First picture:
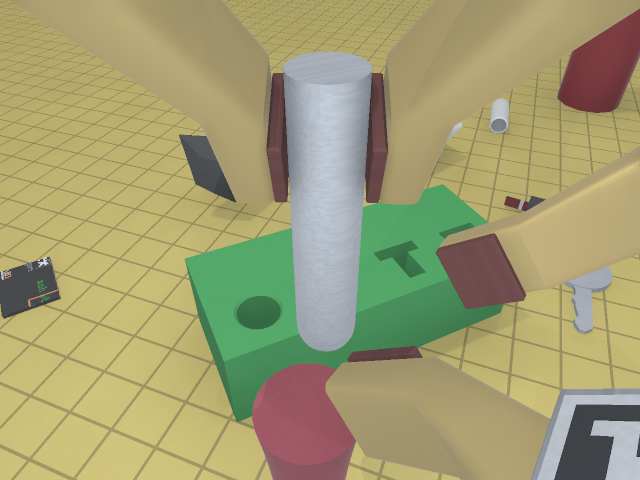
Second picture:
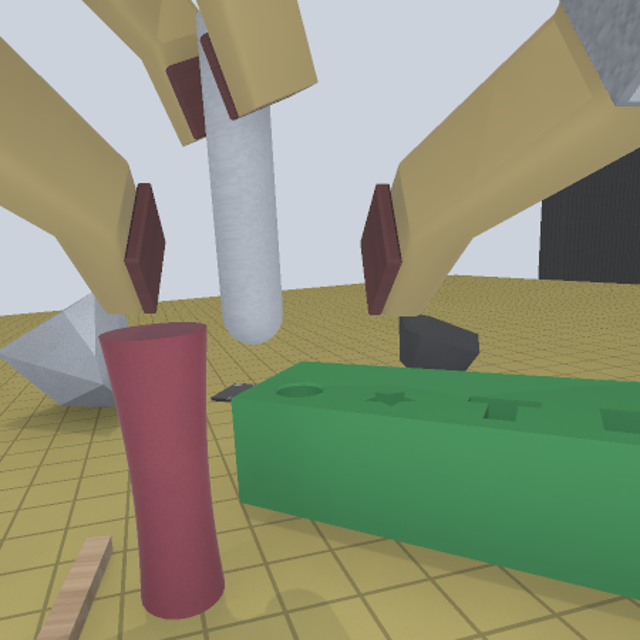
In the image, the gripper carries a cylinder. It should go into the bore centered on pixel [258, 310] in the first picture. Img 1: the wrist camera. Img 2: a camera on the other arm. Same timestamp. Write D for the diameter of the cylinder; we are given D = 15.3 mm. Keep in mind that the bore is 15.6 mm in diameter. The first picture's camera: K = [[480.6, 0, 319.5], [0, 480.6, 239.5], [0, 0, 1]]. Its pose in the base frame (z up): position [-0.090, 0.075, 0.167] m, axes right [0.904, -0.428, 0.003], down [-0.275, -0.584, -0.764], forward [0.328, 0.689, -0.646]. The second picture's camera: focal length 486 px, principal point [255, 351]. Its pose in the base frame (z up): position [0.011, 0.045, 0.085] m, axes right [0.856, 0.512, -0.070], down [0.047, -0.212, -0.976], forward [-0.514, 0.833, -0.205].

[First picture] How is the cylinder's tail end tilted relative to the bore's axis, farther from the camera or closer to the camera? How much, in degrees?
0°
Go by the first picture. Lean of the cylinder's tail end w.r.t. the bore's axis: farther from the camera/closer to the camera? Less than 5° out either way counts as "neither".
neither
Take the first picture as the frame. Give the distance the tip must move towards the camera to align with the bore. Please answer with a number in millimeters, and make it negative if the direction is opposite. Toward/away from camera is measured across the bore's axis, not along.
-34
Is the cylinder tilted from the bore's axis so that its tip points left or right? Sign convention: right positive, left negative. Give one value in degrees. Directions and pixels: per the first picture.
0
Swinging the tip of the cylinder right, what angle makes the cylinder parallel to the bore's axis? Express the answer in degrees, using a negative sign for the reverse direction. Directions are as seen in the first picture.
0
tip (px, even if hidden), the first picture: [325, 339]
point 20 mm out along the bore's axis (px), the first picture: [253, 269]
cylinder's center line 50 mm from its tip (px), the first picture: [326, 185]
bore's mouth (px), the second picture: [299, 389]
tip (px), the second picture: [254, 343]
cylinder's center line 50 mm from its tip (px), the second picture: [238, 133]
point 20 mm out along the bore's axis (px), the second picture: [296, 331]
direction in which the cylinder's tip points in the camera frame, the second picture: [0.07, 0.98, 0.20]
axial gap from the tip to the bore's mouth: 24 mm
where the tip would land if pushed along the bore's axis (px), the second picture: [261, 432]
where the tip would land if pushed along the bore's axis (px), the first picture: [325, 389]
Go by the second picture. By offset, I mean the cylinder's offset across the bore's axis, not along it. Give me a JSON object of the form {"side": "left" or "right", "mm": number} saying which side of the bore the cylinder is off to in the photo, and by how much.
{"side": "left", "mm": 12}
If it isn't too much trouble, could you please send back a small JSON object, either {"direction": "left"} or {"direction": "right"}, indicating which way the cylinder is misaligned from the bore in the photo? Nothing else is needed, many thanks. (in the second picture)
{"direction": "left"}
